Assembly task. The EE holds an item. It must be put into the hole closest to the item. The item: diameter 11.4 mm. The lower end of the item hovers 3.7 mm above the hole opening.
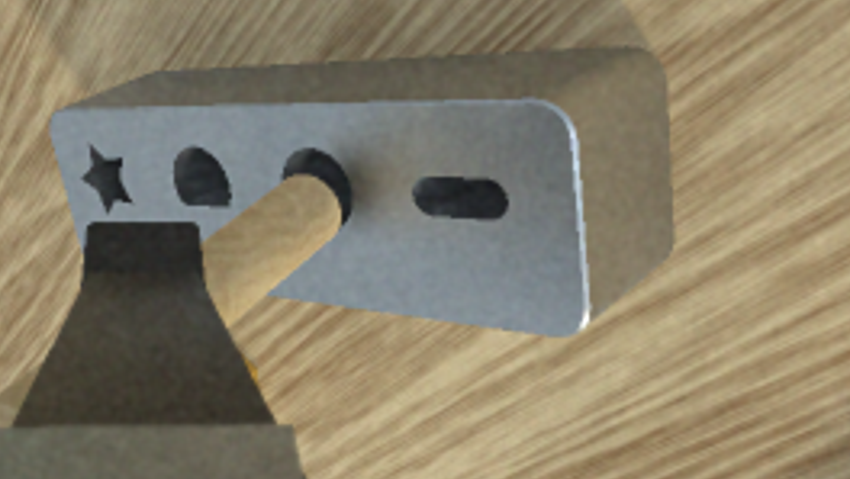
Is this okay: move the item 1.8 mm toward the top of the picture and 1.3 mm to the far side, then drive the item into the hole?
No. Swing the item's back end 6 degrees toward the top of the picture and 6 degrees to the far side, pivoting on its tip. Then make that move, and slide it straight in.
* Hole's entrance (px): [316, 190]
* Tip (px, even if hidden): [312, 205]
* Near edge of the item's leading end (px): [332, 194]
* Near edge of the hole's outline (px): [345, 174]
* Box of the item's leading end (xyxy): [288, 179, 337, 231]
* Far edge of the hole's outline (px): [289, 206]
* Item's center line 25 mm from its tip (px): [222, 277]
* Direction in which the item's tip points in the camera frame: [0.59, -0.49, 0.64]
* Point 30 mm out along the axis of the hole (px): [183, 262]
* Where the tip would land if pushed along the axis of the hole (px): [327, 197]
